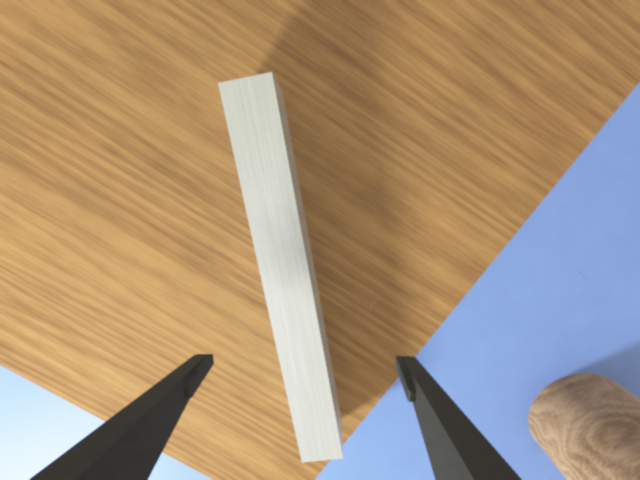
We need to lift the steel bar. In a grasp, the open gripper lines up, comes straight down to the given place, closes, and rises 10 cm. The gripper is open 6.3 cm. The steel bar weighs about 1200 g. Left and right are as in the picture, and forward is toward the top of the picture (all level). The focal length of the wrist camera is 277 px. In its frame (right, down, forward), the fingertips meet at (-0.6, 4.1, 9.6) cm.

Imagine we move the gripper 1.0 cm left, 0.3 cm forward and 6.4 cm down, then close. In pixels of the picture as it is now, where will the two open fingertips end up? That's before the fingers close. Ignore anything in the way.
(242, 284) and (352, 284)

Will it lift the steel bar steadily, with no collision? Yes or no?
Yes

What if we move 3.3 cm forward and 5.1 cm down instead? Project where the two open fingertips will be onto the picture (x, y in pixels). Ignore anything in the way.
(250, 237) and (375, 236)

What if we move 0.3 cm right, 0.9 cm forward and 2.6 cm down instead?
(245, 302) and (390, 303)

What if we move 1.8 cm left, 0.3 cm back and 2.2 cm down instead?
(195, 332) and (340, 333)

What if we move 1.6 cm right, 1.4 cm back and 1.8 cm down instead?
(270, 362) and (421, 364)

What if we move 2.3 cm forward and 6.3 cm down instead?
(257, 251) and (371, 251)

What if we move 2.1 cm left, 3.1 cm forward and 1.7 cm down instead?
(173, 259) and (334, 258)

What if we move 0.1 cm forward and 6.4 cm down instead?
(259, 288) and (369, 289)

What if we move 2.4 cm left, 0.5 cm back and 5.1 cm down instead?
(211, 306) and (327, 306)
